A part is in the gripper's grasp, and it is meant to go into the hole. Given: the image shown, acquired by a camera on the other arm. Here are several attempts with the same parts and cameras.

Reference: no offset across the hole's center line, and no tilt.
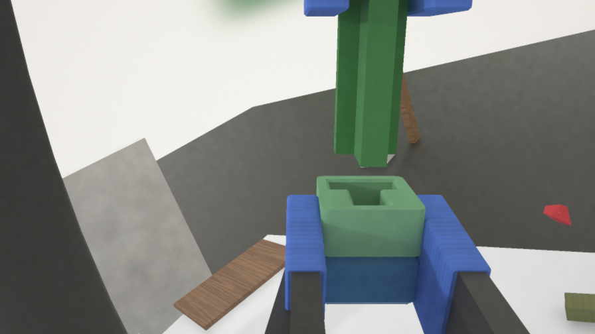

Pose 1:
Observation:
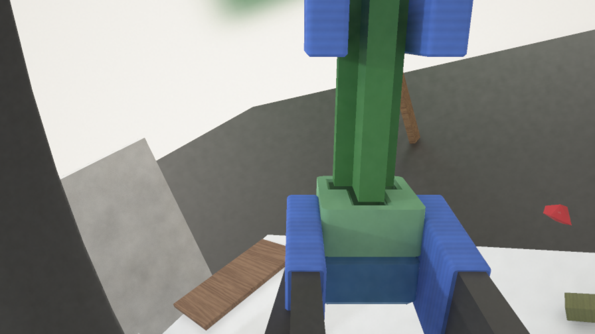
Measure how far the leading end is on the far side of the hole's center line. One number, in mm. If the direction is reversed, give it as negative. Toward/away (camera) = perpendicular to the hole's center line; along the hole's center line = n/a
0
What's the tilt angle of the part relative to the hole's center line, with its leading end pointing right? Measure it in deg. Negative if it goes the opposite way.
0
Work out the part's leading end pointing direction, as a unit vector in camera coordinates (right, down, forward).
[0.00, 0.95, 0.31]

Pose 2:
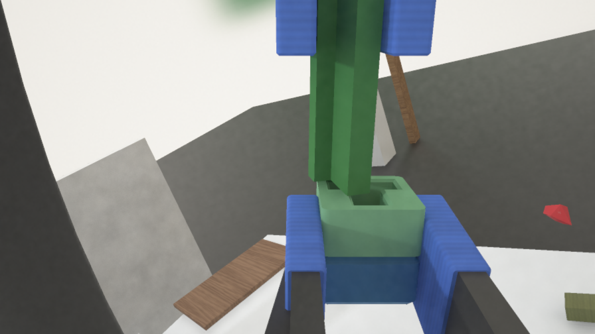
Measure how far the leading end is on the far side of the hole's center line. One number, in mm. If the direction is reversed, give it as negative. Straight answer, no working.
3
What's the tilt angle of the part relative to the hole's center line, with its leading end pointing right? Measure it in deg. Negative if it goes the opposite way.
-1
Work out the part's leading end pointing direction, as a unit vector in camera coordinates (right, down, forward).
[0.00, 0.93, 0.36]
